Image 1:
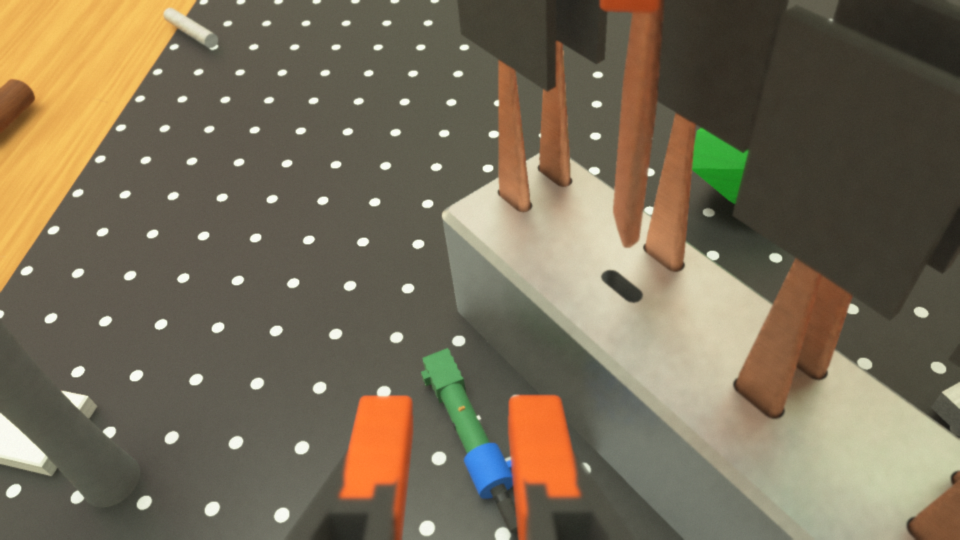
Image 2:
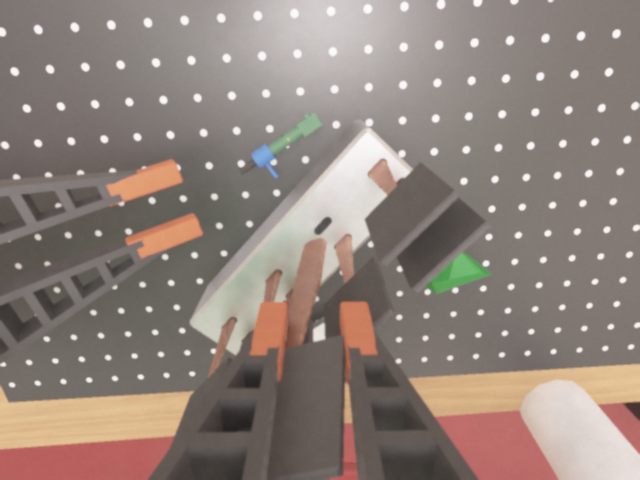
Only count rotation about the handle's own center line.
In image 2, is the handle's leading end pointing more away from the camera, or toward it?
Away

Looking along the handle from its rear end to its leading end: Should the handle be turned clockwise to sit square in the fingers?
Yes

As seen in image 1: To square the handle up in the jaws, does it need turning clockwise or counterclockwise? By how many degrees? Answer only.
19° clockwise

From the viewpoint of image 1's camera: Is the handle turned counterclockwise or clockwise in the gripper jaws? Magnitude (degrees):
19° counterclockwise
